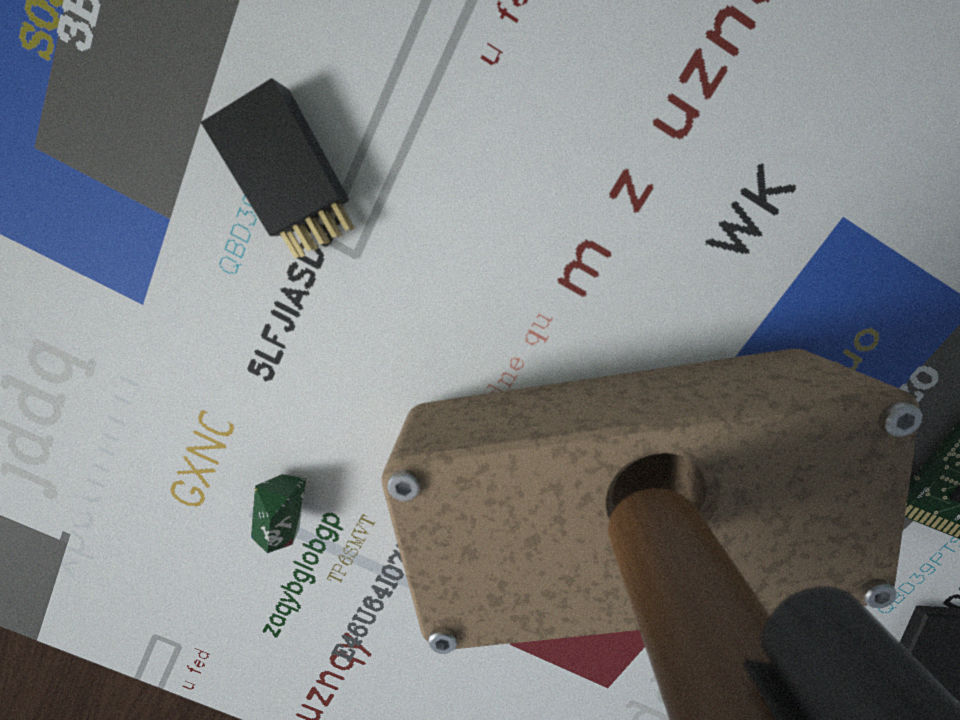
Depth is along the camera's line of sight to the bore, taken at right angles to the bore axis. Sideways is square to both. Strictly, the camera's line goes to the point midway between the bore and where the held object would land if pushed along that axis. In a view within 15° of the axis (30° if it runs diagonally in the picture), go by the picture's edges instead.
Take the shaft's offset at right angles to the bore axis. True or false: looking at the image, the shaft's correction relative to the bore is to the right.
True
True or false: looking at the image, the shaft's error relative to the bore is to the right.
False
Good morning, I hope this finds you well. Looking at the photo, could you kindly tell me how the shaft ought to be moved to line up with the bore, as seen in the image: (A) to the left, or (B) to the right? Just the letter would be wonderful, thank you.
B
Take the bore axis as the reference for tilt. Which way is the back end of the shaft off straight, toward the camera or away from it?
Toward the camera, by 3°.
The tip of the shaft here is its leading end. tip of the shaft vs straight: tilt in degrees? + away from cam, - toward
+3°
